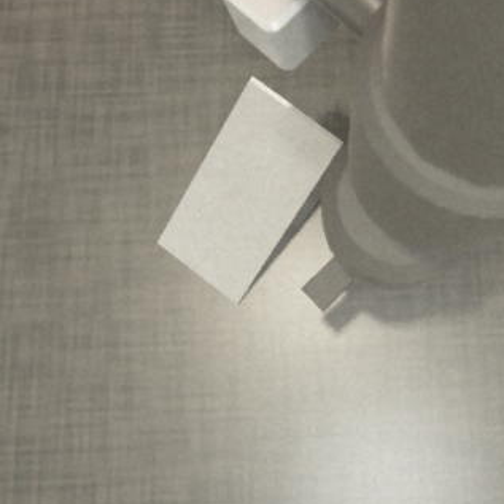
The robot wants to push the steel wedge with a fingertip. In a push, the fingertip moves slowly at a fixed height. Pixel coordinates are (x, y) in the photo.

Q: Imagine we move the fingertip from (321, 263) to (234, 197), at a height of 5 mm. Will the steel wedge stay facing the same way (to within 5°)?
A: No.

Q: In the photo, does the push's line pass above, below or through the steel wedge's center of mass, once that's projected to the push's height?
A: Below it

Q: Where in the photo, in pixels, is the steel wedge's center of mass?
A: (263, 179)

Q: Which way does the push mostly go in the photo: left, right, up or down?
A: left
